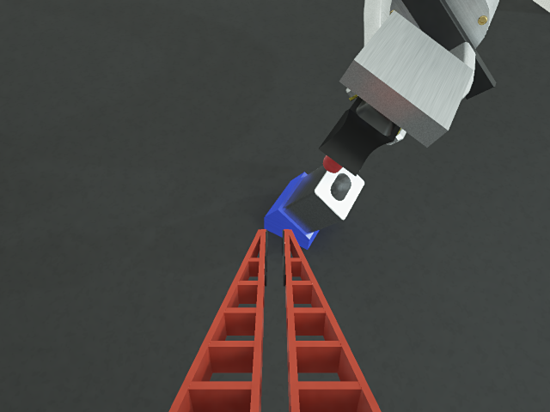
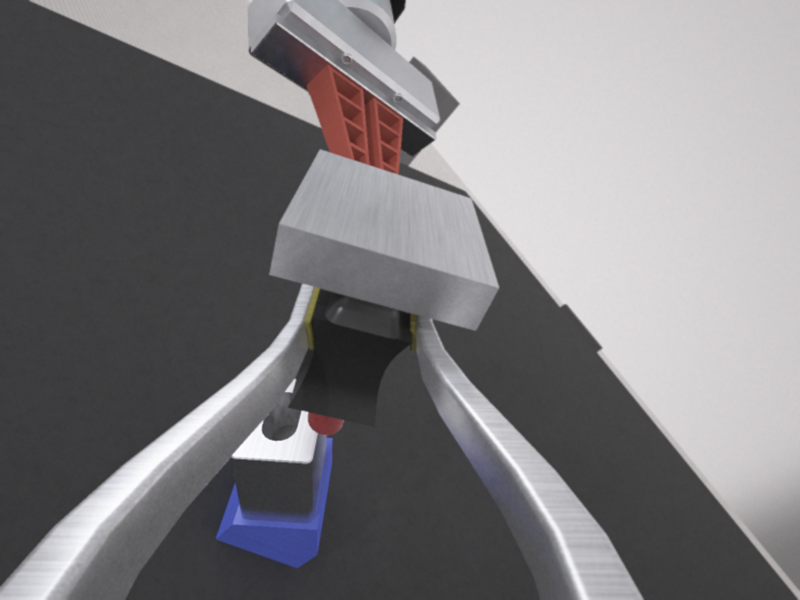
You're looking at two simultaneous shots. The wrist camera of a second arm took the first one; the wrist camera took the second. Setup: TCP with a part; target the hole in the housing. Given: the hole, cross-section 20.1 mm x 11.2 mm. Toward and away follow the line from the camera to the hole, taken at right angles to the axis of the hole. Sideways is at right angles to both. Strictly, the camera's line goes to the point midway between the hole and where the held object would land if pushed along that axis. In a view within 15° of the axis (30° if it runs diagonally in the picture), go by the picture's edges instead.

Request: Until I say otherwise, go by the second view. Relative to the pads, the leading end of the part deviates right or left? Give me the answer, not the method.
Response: Left
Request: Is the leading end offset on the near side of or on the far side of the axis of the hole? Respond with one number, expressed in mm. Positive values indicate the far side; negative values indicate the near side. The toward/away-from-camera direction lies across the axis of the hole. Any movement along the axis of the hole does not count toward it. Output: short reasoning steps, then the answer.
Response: The second view: leading end at [326, 409], hole at [282, 415]
The first view: leading end at [334, 160], hole at [341, 186]
Let g be the gap along the axis, d the offset away from the second view's camera, and s the offset to the right in the second view
s ≈ 13.6 mm
In the second view it looks -0.2 mm out along the axis: 0.65 g + 0.76 d - 0.05 s = -0.2
In the first view it looks 3.6 mm out along the axis: 0.71 g - 0.57 d - 0.4 s = 3.6
Solving: g = 7.8 mm, d = -6.1 mm
Answer: -6.1
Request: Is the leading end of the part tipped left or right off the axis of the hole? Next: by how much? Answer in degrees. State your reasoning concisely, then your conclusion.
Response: Leading end at [326, 409]
50 mm back along its center line: [371, 280]
If it were straight, that would be at [328, 273]
The difference has a component of 42.1 px right
At about 4.04 px/mm, that's 42.1 / 4.04 = 10.4 mm
Its rear end leans asin(10.4 / 50) = 12° that way, so its leading end points left
Answer: Left, 12°
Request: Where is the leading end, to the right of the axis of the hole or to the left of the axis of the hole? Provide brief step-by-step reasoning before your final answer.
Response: Leading end at [326, 409], hole at [282, 415]
Gap along the axis ≈ 7.9 mm
Pushed straight in, it lands at [326, 426]
Its miss has a component of 43.4 px right
Scale that way ≈ 3.19 px/mm
Offset = 43.4 / 3.19 = 13.6 mm
Answer: Right
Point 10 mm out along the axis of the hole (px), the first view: [352, 180]
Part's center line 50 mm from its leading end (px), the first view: [388, 100]
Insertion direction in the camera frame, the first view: [-0.50, 0.29, 0.82]
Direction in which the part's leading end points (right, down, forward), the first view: [-0.33, 0.42, 0.84]
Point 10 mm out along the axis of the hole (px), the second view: [281, 394]
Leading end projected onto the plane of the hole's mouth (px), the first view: [325, 165]
